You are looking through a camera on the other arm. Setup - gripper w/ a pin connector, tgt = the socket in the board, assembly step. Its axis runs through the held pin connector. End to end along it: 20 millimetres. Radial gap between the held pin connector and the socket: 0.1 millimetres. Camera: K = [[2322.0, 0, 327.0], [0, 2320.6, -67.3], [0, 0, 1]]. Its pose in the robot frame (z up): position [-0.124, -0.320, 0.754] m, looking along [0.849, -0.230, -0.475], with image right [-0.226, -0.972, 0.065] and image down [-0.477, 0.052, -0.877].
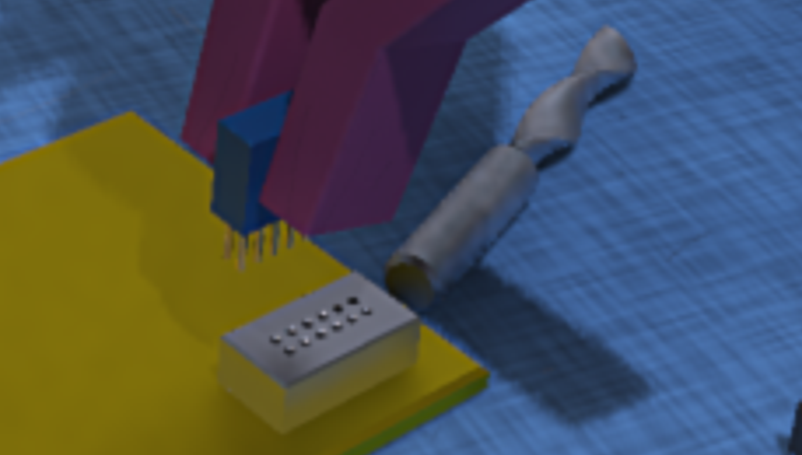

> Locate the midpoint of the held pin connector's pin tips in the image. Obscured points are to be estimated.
[274, 244]
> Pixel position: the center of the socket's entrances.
[322, 325]
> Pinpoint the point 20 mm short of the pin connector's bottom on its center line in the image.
[288, 108]
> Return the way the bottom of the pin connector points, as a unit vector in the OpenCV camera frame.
[-0.09, 0.86, 0.50]
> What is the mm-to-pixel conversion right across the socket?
8.1
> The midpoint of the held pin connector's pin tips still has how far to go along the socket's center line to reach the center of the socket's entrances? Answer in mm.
10 mm
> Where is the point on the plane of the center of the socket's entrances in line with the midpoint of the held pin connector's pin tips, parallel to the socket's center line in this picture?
[269, 310]
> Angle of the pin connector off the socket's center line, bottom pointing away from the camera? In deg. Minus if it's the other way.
2
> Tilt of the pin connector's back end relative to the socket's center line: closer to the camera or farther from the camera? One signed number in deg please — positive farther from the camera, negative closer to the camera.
-2
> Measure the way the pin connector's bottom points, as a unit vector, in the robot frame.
[0.04, 0.02, -1.00]
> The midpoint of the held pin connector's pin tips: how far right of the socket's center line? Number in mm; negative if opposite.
-7
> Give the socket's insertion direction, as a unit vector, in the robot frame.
[0.00, 0.00, -1.00]
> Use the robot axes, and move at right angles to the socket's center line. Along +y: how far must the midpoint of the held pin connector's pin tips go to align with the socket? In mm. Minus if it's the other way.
-6
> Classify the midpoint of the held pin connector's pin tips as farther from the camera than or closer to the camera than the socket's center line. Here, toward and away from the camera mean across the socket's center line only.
farther
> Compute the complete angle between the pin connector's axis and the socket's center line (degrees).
2°
